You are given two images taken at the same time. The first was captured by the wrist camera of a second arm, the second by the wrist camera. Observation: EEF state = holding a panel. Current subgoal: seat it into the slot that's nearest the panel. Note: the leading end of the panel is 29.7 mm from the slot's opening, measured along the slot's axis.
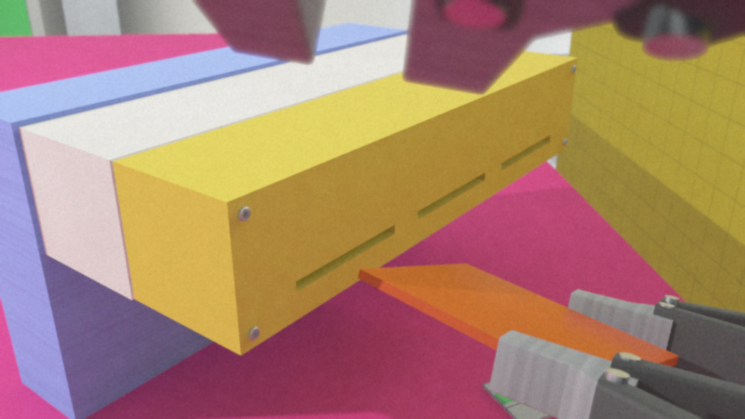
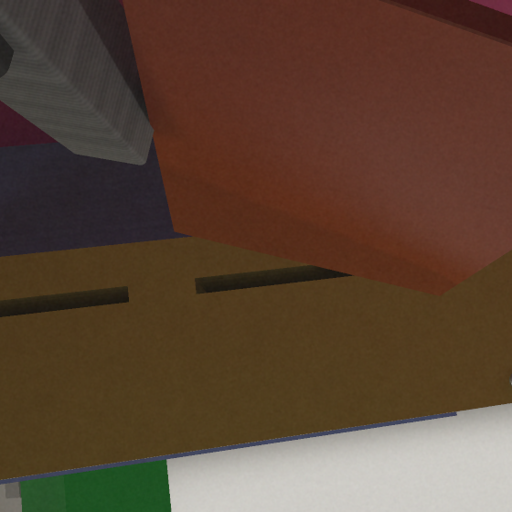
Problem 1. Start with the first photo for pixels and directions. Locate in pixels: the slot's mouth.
(349, 255)
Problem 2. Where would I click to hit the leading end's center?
(416, 269)
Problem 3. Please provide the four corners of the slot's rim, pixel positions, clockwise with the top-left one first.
(295, 281), (394, 224), (394, 233), (296, 292)
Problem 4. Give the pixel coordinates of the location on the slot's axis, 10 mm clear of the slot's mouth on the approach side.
(371, 263)
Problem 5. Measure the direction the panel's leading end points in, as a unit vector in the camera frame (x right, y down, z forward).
[-0.69, -0.29, 0.66]
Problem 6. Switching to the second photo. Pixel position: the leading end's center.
(314, 258)
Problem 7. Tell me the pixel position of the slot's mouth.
(309, 272)
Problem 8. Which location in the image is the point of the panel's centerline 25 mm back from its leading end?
(336, 218)
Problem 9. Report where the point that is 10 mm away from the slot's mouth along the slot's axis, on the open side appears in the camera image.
(308, 262)
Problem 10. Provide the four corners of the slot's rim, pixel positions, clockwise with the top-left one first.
(194, 278), (417, 252), (419, 267), (196, 294)
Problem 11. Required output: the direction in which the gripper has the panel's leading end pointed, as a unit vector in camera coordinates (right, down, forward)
[-0.26, 0.16, 0.95]
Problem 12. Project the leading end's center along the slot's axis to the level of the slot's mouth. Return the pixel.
(315, 289)
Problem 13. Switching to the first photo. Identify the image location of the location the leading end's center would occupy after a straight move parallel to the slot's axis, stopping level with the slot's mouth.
(347, 245)
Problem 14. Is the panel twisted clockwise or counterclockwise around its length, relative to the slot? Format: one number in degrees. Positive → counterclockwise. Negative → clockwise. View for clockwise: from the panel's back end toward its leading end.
-18.6
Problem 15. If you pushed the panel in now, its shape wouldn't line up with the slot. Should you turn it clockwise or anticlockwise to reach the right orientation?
Turn it anticlockwise.
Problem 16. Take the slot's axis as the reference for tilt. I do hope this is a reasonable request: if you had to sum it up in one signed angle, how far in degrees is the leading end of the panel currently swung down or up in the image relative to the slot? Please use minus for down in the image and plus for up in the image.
+4.6°
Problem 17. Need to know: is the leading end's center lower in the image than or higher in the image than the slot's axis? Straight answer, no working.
higher
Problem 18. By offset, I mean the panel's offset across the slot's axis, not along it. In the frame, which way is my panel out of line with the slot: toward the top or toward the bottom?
top
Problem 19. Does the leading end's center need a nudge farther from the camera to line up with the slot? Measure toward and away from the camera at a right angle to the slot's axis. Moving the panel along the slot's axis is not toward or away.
yes
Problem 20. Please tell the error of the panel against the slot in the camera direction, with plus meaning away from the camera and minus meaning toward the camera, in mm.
-3.3 mm
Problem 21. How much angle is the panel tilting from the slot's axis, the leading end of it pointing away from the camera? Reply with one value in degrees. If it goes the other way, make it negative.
7.6
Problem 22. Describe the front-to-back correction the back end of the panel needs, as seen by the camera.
Leaning away from the camera
